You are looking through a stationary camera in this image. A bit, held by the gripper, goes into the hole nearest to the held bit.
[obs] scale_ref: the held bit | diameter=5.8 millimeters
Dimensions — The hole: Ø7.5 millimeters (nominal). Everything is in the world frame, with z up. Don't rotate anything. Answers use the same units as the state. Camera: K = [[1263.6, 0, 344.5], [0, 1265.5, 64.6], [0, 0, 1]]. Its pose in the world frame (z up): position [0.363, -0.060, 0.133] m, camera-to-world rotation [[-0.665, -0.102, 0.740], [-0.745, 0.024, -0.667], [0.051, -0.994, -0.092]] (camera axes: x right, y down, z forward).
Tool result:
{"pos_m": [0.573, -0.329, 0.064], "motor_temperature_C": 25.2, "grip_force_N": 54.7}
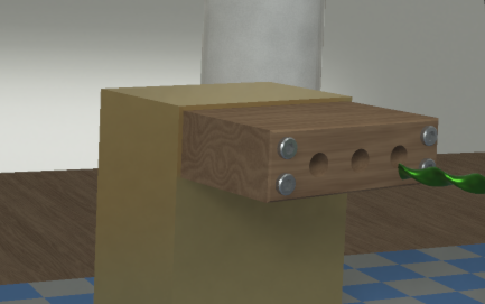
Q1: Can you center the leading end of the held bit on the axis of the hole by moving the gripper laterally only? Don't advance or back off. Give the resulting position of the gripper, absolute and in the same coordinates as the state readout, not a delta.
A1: [0.573, -0.329, 0.064]
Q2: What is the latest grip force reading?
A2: 54.7 N
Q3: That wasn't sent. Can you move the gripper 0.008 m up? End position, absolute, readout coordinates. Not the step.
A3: [0.573, -0.329, 0.072]
